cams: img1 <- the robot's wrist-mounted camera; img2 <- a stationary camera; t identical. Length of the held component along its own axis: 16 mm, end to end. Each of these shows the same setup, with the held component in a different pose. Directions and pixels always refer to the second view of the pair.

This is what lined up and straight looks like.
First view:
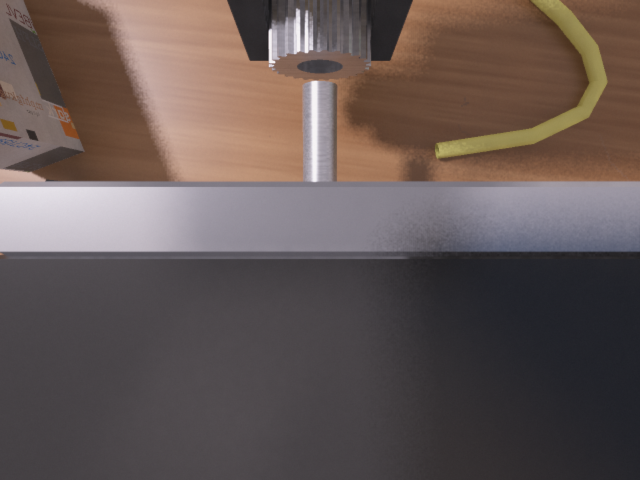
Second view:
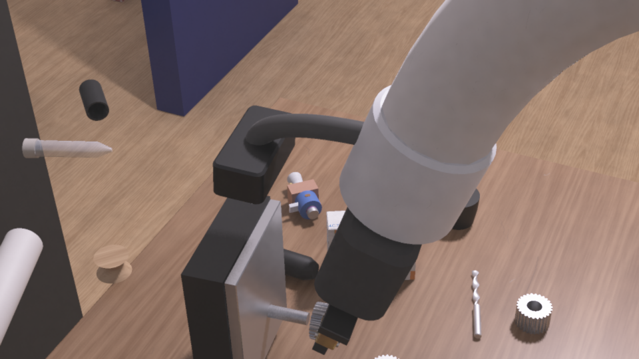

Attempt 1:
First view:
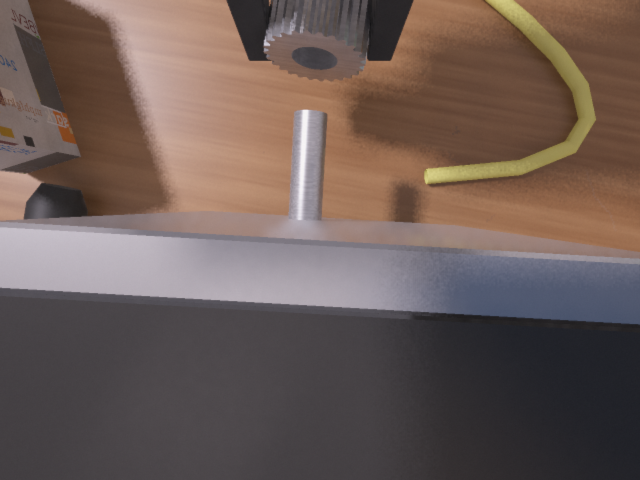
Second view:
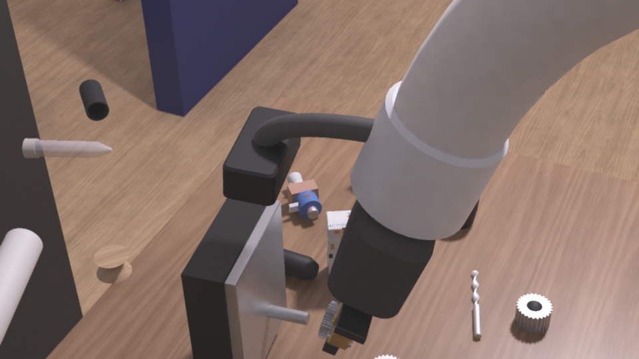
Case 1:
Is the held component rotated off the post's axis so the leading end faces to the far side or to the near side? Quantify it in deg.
Near side, 3°
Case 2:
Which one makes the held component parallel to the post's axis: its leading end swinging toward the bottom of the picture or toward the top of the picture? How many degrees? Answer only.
Down, 9°
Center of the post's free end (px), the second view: (307, 319)
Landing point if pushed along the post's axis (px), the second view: (307, 315)
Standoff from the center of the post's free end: 12 mm

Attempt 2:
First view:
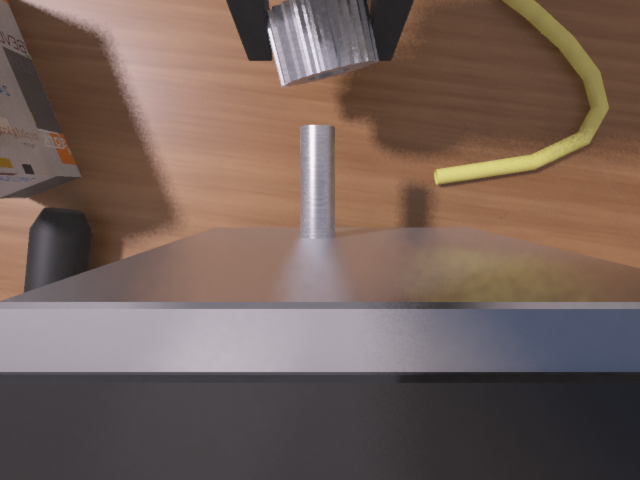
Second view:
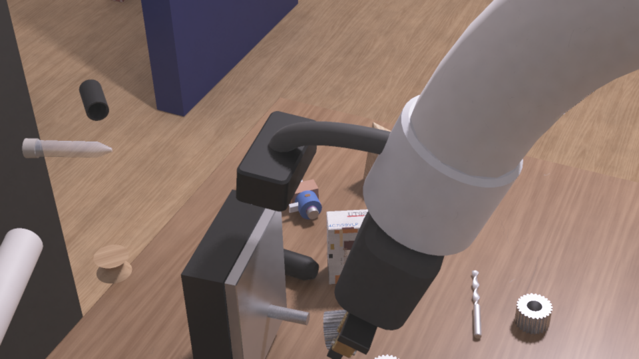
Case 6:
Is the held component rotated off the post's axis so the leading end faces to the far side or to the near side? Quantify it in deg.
Near side, 3°
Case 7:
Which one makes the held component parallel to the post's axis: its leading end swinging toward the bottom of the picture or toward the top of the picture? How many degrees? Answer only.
Up, 16°
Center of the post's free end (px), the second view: (307, 319)
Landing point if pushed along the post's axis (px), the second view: (306, 326)
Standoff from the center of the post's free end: 14 mm

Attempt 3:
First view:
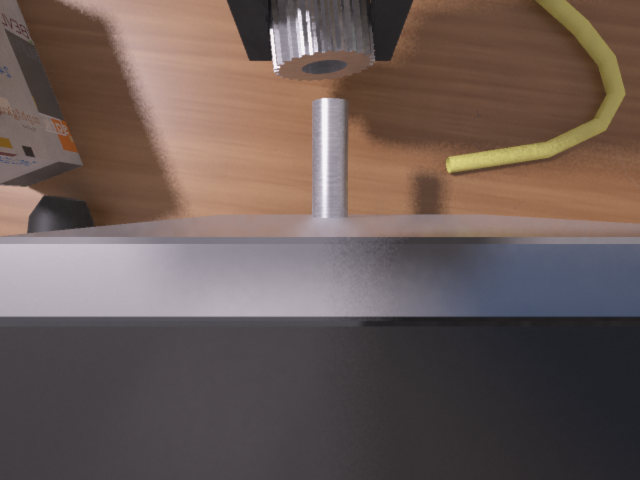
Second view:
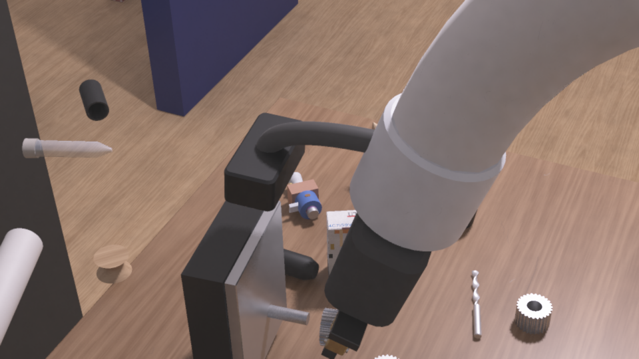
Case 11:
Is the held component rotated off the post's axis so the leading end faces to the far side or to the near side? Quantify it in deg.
Near side, 3°
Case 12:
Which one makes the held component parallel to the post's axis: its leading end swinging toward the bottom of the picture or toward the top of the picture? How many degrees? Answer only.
Up, 5°
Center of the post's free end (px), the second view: (307, 319)
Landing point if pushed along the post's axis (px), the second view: (308, 323)
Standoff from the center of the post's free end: 10 mm

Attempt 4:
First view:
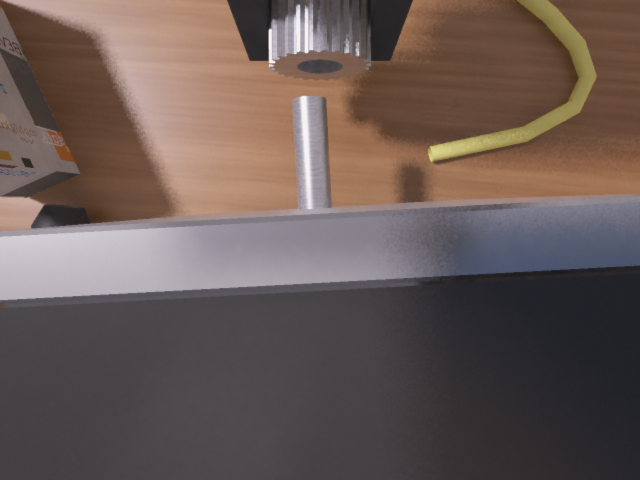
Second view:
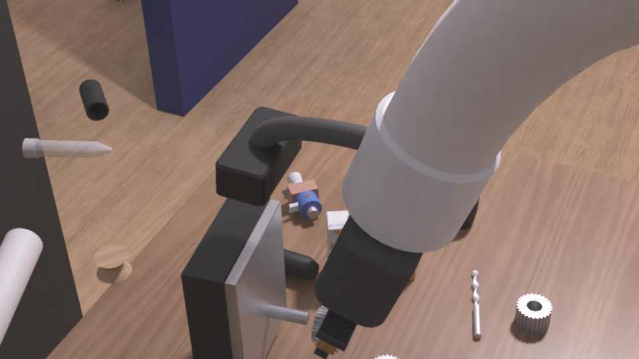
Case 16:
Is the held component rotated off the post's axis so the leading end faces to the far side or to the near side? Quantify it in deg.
Far side, 2°
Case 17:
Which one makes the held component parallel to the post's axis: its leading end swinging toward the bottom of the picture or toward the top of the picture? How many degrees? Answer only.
Down, 2°
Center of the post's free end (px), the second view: (307, 319)
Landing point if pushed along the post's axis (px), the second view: (306, 321)
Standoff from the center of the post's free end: 8 mm
